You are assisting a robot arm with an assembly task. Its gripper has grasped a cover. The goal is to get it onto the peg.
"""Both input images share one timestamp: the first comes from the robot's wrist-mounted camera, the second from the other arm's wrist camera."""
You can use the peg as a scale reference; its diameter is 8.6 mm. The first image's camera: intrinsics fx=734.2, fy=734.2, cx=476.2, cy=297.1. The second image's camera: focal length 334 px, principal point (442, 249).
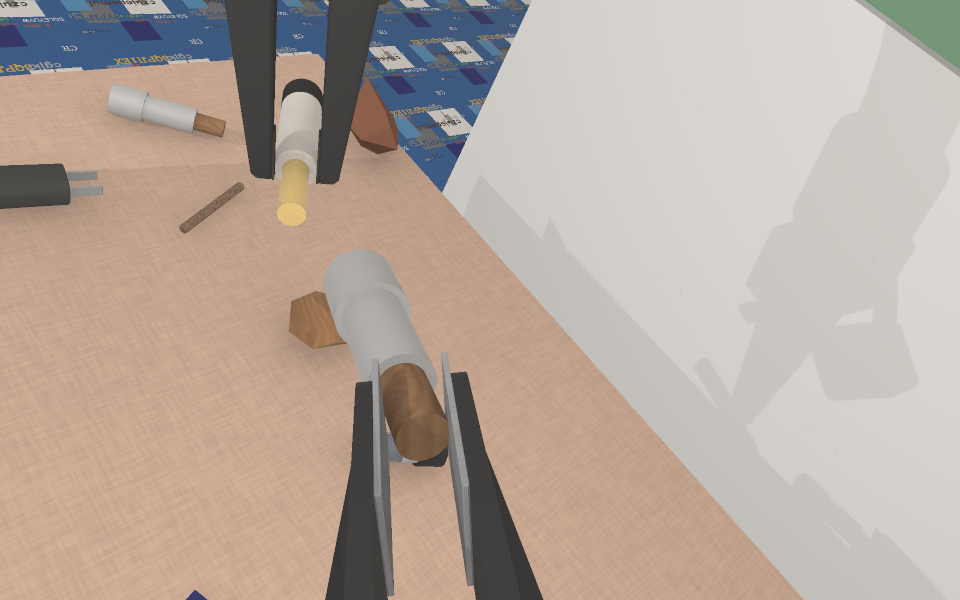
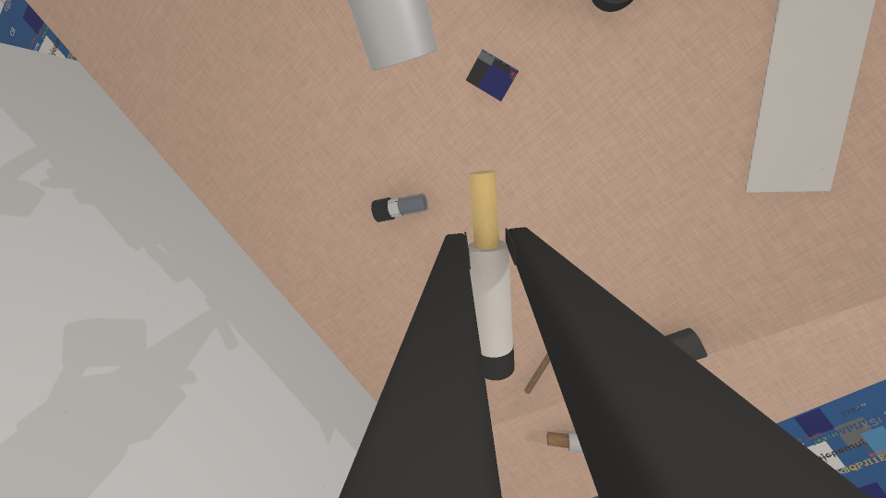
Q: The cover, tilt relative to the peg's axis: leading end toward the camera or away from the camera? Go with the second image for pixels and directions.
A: Away
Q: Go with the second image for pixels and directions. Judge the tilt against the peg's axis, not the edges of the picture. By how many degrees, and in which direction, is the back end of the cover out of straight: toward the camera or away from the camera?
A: 15.2°, toward the camera
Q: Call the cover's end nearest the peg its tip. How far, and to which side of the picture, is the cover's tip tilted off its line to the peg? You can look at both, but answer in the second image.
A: 8.8° to the right
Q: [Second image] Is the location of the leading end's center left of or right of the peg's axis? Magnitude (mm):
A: Left, 19 mm
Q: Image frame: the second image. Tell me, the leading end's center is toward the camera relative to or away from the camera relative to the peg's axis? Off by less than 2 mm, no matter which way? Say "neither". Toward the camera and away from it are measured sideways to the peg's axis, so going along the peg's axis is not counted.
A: Toward
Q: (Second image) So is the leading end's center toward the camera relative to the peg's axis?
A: Yes
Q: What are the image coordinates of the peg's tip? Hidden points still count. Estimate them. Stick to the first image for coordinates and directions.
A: (291, 214)
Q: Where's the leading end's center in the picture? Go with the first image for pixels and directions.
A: (358, 281)
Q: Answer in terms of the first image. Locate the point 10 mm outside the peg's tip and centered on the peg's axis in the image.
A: (289, 234)
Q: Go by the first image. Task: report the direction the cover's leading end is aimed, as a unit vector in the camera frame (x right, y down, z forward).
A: [-0.32, -0.46, 0.83]
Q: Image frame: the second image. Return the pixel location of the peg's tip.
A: (482, 172)
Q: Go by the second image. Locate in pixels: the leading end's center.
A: (404, 59)
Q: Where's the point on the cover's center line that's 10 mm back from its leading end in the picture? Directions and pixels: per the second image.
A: (392, 17)
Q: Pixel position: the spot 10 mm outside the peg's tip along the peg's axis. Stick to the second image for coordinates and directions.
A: (479, 139)
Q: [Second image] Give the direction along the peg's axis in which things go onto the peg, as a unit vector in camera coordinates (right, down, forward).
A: [0.11, 0.94, 0.33]
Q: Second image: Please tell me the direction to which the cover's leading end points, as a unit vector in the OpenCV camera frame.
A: [0.26, 0.80, 0.55]
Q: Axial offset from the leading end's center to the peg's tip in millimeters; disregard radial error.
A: 33 mm
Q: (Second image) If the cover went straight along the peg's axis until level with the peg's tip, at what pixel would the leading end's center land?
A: (420, 180)
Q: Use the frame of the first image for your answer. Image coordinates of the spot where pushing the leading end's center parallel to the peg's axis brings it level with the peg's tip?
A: (357, 209)
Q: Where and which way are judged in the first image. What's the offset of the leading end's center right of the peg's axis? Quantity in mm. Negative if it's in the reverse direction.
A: 20
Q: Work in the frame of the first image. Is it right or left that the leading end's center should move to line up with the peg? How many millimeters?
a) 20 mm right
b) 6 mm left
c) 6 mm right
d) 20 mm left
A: d
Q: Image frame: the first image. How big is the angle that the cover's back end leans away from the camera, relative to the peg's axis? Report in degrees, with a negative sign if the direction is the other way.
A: -15.1
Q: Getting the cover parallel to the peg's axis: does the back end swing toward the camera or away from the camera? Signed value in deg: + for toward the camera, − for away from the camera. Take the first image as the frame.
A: -15.1
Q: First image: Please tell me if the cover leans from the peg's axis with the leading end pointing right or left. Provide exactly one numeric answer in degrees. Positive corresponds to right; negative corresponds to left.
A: -9.0
